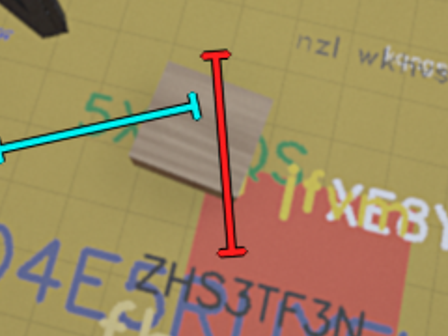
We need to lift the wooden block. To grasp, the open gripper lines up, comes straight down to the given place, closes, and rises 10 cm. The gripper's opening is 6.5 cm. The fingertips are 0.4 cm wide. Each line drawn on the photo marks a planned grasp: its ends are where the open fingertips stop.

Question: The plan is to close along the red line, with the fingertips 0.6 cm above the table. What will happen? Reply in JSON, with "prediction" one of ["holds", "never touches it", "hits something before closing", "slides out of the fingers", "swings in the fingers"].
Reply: {"prediction": "holds"}
